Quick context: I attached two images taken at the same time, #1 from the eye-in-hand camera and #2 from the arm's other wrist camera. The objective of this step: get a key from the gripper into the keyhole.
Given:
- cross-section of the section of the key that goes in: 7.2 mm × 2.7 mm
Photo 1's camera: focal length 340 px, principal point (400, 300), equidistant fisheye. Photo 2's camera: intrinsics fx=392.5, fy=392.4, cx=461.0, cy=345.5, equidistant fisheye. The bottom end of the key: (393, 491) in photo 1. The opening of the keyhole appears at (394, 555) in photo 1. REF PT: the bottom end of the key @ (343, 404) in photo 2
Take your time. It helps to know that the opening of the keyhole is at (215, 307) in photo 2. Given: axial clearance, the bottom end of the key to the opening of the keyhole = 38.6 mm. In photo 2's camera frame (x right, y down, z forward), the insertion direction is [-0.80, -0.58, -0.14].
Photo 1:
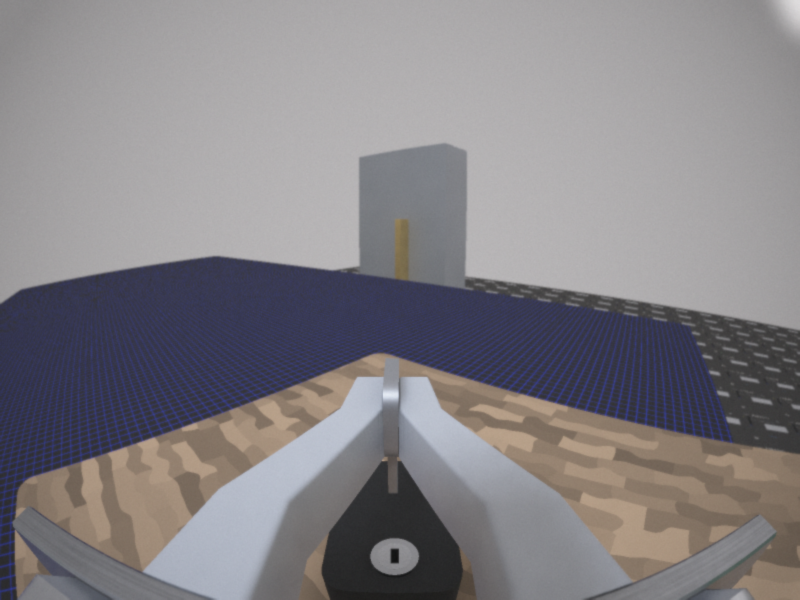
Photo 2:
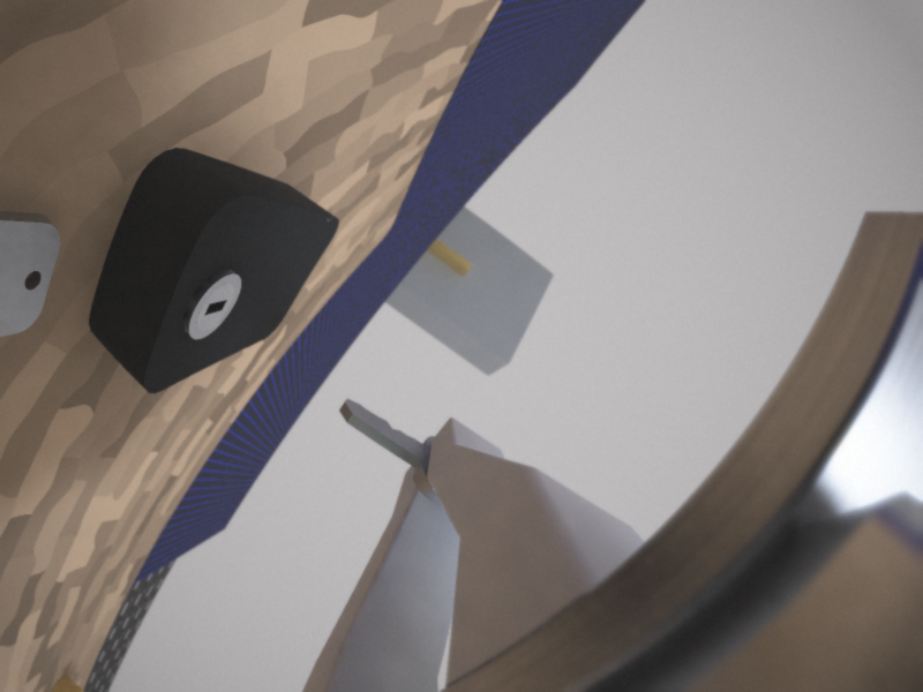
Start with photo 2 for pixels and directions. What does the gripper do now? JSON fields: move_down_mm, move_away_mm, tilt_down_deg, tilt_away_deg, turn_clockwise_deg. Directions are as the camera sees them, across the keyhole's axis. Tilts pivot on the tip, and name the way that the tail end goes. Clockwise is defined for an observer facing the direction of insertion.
{"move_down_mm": 0.2, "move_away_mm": 0.0, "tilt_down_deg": 0, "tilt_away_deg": 0, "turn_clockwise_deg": 0}
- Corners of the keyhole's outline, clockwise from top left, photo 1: (390, 548), (398, 548), (398, 563), (390, 563)
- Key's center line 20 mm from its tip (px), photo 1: (392, 443)
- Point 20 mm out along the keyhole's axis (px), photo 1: (394, 526)
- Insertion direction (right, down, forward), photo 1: [0.00, 0.97, 0.23]
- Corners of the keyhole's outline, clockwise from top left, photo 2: (209, 303), (227, 299), (221, 310), (204, 315)
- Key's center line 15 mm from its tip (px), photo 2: (397, 441)
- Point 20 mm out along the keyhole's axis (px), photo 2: (277, 356)
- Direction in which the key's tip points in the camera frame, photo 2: [-0.80, -0.58, -0.14]
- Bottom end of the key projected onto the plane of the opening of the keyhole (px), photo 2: (216, 306)
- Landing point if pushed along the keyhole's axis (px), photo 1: (394, 555)
